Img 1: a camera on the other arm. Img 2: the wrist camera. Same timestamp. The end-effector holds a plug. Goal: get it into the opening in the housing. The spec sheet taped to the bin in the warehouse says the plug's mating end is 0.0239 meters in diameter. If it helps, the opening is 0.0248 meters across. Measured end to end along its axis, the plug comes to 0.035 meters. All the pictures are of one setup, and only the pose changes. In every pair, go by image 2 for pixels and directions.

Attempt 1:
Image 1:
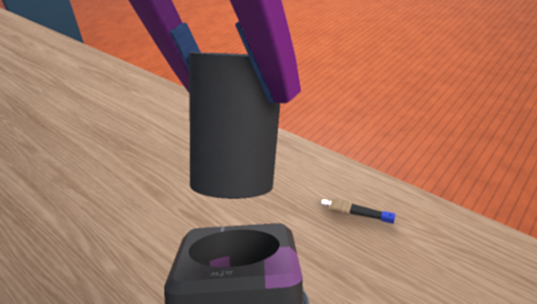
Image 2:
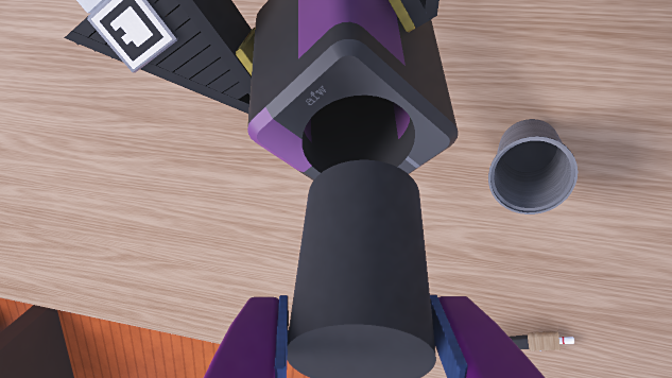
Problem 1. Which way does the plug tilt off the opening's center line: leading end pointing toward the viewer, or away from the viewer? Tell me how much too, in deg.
2° toward

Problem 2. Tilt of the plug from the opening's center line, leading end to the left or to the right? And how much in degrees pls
5° right

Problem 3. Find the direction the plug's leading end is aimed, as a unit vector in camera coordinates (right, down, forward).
[0.09, -0.84, 0.54]

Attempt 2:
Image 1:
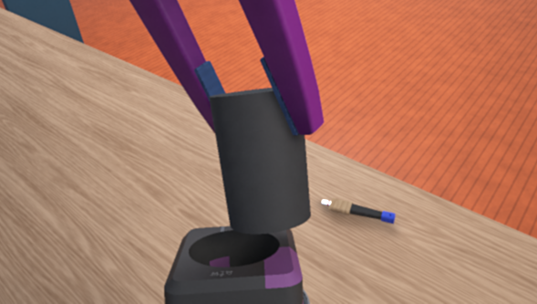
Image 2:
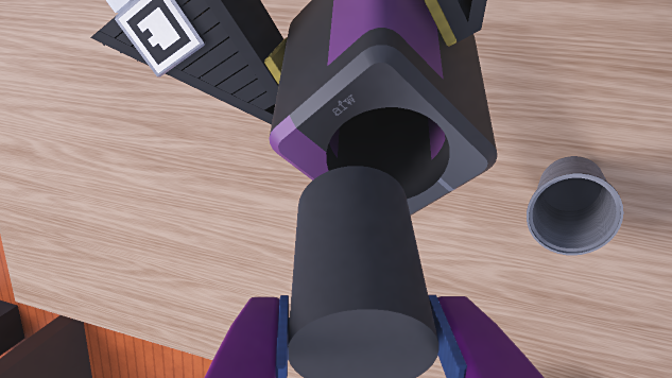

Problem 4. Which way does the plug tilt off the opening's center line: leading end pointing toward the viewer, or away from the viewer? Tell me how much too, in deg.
2° away

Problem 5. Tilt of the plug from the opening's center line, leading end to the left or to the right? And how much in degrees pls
4° left

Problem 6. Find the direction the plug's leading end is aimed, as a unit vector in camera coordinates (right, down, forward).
[0.02, -0.76, 0.65]

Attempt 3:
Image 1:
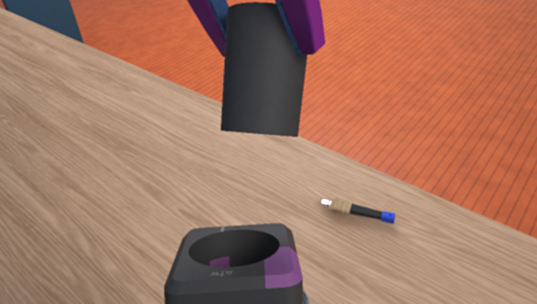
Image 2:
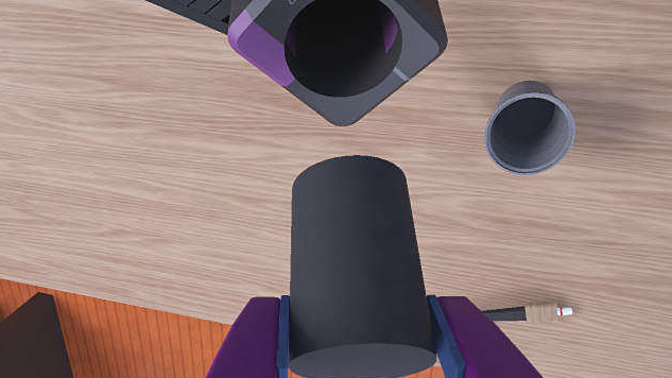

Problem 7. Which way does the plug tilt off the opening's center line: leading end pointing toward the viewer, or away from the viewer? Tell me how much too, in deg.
12° toward

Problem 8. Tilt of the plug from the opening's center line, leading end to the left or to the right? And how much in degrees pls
0°

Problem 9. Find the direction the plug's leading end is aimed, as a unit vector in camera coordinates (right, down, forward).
[-0.02, -0.91, 0.41]

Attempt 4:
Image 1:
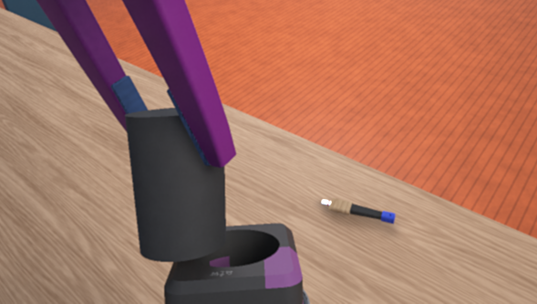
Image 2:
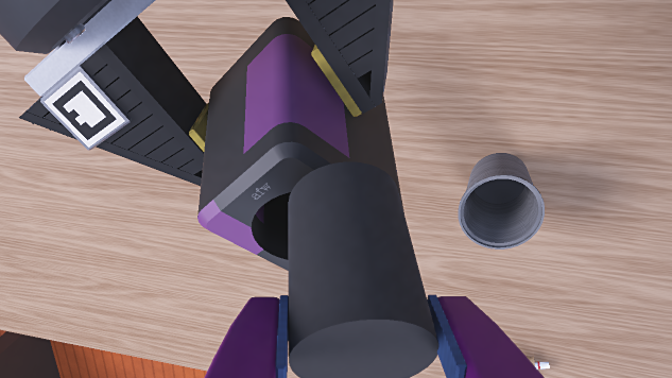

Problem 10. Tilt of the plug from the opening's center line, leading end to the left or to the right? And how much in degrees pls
1° left

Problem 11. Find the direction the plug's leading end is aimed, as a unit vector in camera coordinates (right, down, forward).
[-0.04, -0.81, 0.58]

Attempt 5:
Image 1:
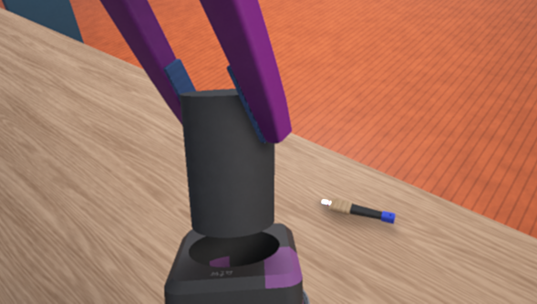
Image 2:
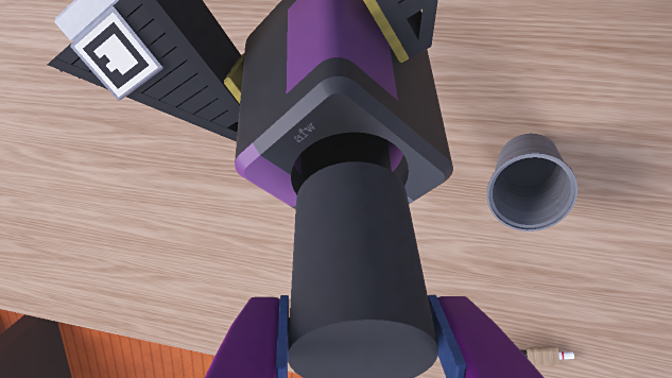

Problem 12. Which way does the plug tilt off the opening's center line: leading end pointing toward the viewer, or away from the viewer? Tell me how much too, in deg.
0°

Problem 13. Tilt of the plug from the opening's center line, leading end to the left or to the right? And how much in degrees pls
0°

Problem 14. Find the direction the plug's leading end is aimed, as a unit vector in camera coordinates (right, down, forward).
[0.01, -0.81, 0.58]

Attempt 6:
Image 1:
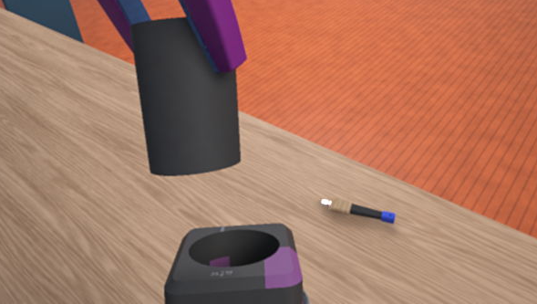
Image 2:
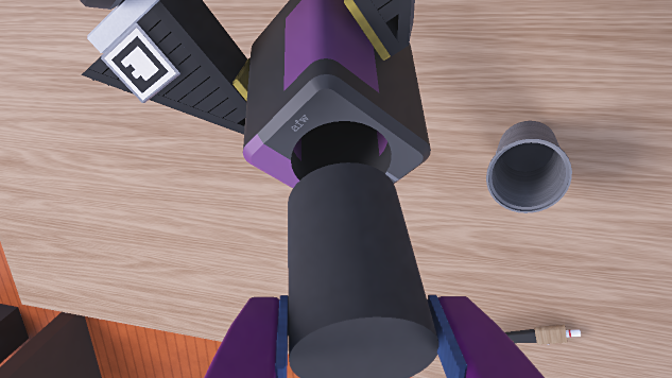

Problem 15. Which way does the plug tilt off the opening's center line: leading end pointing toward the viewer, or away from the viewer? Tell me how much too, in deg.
1° away

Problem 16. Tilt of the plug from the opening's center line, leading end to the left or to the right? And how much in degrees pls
3° left

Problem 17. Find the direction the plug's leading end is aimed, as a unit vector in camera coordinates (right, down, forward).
[-0.05, -0.80, 0.60]
